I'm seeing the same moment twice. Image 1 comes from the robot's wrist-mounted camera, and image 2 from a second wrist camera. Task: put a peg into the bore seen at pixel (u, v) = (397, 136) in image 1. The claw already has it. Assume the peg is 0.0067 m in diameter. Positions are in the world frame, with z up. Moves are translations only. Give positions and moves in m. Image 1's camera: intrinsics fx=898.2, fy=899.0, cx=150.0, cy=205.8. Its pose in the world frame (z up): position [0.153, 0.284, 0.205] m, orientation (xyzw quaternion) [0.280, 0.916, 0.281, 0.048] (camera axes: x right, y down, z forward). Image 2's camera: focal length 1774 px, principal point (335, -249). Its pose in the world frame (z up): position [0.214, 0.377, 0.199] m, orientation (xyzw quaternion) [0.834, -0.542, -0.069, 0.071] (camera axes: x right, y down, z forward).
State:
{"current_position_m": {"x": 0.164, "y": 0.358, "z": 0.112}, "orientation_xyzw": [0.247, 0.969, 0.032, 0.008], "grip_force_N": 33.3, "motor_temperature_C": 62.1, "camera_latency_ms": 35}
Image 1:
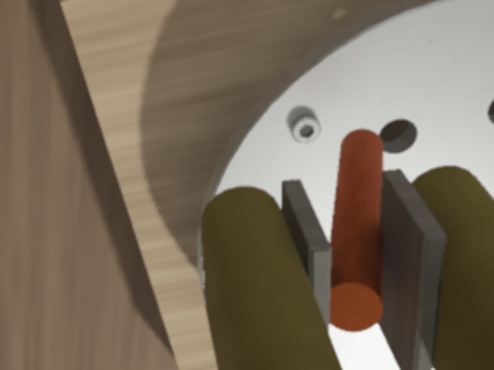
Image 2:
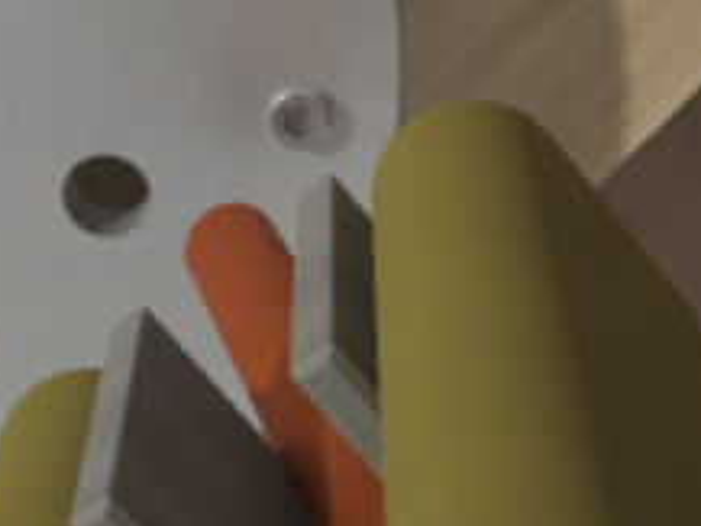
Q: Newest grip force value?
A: 33.3 N
